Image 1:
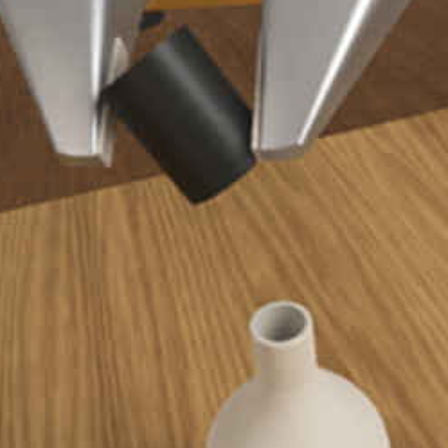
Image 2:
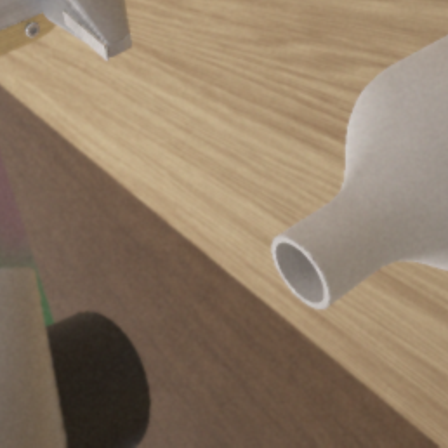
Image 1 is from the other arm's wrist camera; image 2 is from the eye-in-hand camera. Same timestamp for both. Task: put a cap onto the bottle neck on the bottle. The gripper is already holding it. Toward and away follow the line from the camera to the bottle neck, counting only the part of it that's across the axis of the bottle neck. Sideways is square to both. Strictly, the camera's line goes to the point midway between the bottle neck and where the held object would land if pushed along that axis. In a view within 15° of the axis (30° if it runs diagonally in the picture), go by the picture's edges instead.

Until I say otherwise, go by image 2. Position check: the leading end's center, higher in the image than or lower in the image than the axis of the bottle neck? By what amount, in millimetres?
Higher, 3 mm

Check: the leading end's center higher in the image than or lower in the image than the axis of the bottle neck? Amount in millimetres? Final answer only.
Higher, 3 mm

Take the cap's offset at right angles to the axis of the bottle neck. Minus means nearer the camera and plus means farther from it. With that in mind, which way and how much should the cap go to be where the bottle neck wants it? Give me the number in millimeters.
+4 mm

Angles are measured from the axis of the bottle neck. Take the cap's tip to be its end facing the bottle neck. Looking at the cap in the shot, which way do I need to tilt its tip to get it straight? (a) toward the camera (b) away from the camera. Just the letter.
a

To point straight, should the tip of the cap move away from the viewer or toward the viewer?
toward
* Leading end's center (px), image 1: (231, 171)
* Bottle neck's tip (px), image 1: (280, 322)
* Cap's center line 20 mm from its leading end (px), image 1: (154, 74)
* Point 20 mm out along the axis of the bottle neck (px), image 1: (270, 245)
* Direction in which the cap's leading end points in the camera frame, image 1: [0.60, 0.74, 0.30]
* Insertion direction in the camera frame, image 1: [0.10, 0.80, 0.59]
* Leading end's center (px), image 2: (99, 380)
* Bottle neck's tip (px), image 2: (298, 272)
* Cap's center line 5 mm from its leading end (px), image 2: (74, 395)
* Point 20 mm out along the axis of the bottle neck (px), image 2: (203, 337)
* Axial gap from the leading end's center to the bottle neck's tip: 37 mm
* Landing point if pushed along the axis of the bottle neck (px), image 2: (296, 249)
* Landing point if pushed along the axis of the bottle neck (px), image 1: (257, 328)
